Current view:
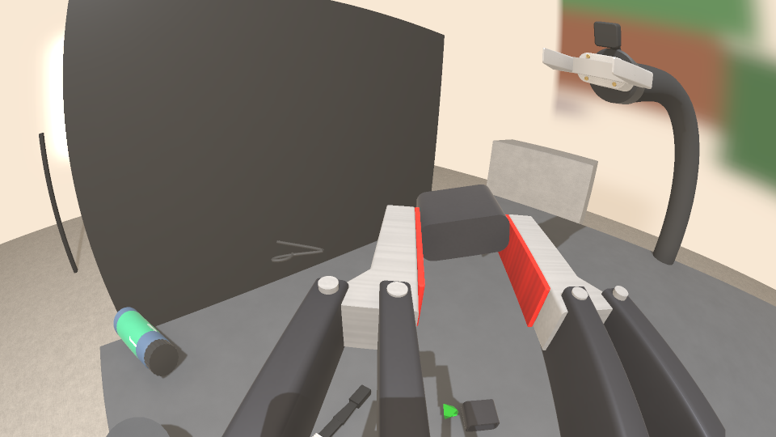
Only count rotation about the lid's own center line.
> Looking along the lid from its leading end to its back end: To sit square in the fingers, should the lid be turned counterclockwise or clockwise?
counterclockwise
